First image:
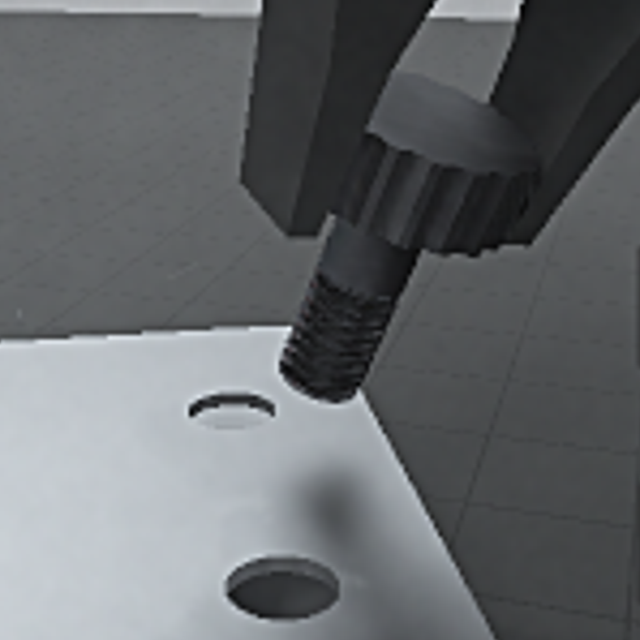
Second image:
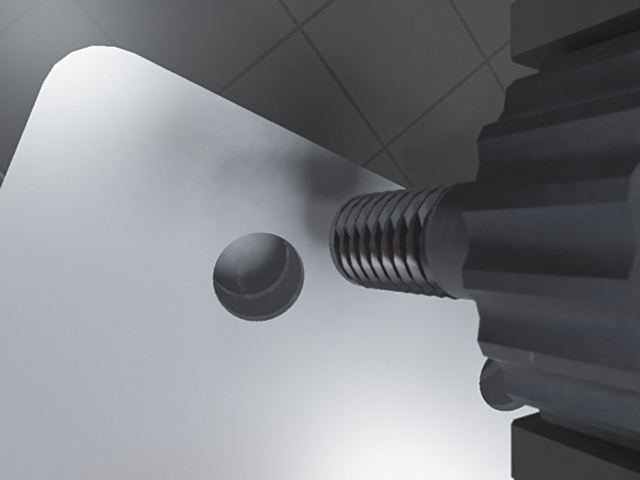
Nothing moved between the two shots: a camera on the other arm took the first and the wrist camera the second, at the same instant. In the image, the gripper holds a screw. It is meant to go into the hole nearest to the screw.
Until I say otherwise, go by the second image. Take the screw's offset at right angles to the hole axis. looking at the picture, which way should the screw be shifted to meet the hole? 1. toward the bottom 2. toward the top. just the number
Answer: 1
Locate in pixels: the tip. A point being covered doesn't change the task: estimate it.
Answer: (365, 240)
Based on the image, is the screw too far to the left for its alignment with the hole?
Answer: No
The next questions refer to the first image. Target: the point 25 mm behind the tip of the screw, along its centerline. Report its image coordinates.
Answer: (367, 260)
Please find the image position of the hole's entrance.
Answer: (232, 410)
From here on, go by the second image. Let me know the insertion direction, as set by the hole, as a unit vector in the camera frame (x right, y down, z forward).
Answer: [-0.26, -0.19, 0.95]
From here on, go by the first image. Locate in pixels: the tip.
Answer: (317, 378)
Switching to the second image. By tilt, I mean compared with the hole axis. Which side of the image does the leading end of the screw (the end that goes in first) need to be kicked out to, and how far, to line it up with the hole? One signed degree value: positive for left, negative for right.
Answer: -18°
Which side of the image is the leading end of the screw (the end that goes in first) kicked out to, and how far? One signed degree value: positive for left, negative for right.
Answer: 18°
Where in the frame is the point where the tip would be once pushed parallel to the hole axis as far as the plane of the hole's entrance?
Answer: (346, 230)
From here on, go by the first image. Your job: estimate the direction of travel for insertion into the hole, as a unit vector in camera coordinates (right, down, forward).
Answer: [0.02, 0.90, 0.43]
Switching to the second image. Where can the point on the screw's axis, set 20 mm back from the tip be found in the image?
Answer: (456, 240)
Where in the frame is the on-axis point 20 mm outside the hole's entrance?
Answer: (279, 313)
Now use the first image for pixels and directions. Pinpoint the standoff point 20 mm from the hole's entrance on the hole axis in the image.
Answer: (230, 312)
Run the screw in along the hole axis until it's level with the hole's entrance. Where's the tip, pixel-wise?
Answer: (316, 431)
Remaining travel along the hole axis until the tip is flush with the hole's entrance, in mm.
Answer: 11 mm
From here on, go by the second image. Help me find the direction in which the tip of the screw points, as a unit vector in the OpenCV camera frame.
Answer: [-0.55, 0.00, 0.84]
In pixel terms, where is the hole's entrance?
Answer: (259, 277)
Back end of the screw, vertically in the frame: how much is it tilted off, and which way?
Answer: 9°, up
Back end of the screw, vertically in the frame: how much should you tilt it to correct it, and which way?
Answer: 9°, down
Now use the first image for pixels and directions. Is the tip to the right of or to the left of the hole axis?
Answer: Right
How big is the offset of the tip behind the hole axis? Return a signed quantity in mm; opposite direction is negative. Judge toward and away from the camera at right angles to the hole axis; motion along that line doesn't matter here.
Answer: -9
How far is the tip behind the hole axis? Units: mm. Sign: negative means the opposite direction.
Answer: -9
